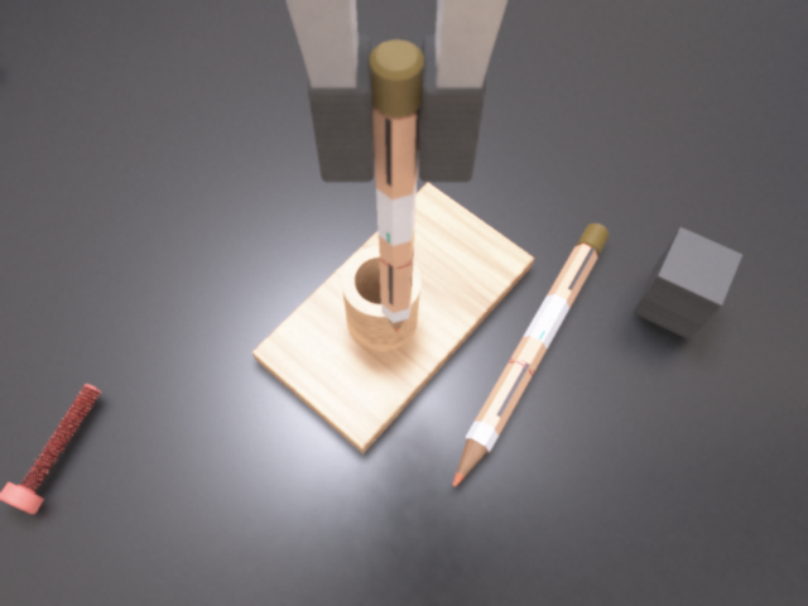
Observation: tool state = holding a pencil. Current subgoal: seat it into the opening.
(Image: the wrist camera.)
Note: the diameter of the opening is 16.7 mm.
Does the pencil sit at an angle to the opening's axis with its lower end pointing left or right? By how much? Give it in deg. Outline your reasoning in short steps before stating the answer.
Lower end at (396, 330)
50 mm back along its center line: (396, 242)
If it were straight, that would be at (398, 242)
The difference has a component of 2.2 px left
At about 4.35 px/mm, that's 2.2 / 4.35 = 0.5 mm
Its rear end leans asin(0.5 / 50) = 1° that way, so its lower end points right
Answer: 1° right

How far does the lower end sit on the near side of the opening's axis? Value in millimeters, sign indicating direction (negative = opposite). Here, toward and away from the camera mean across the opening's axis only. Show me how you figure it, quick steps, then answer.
Lower end at (396, 330), opening at (381, 280)
Gap along the axis ≈ 1.4 mm
Pushed straight in, it lands at (396, 332)
Its miss has a component of 52.6 px to the near side
Scale that way ≈ 3.02 px/mm
Offset = 52.6 / 3.02 = 17.4 mm
Answer: +17.4

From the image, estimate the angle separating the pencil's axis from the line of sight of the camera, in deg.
24

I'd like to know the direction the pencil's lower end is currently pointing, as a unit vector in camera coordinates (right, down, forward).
[0.00, 0.45, 0.89]

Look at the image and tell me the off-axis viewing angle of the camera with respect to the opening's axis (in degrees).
28

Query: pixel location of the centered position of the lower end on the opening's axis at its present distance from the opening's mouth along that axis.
(381, 278)
